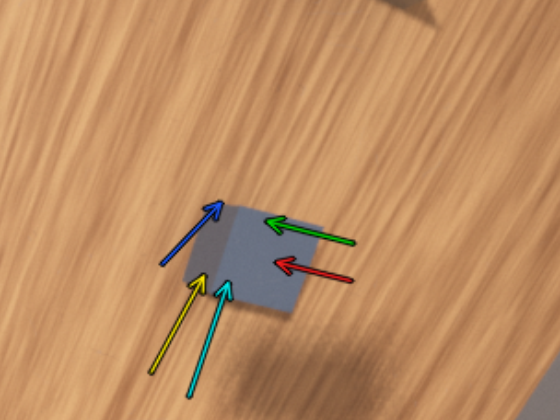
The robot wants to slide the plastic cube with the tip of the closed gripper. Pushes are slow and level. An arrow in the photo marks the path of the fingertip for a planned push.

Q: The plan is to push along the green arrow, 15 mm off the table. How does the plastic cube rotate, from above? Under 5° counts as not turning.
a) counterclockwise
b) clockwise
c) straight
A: a
